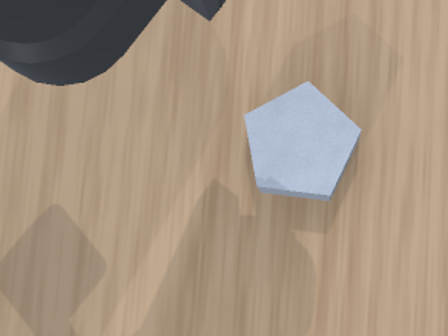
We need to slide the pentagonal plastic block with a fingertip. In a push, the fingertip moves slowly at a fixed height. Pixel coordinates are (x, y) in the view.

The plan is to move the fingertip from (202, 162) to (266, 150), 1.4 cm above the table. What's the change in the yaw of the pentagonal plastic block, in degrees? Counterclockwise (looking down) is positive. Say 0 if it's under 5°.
0
